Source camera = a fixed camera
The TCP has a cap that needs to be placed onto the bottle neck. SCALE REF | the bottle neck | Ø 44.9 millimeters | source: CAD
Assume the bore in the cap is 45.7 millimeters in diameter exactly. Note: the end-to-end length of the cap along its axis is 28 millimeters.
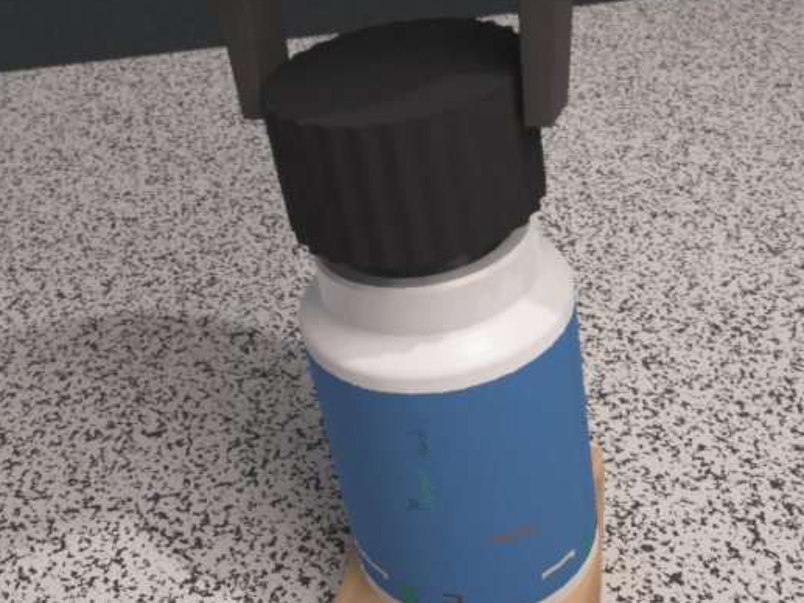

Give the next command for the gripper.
It's lined up and straight, so push it straight on.
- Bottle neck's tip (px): (421, 226)
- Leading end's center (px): (415, 197)
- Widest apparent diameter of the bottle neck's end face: 217 px
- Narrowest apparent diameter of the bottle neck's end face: 109 px
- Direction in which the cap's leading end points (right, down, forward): [0.19, 0.87, 0.45]
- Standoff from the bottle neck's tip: 7 mm
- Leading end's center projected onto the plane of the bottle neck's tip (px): (421, 226)
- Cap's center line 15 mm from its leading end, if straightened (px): (403, 129)
